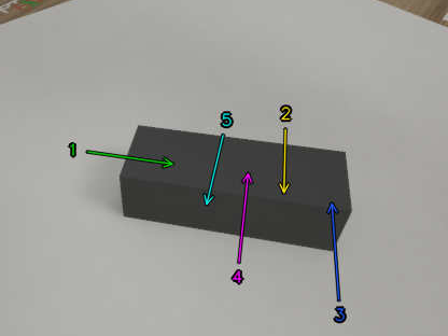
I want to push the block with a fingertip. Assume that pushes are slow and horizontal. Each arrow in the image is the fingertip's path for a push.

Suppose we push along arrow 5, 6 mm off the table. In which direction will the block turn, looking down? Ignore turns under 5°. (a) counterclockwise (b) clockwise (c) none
a
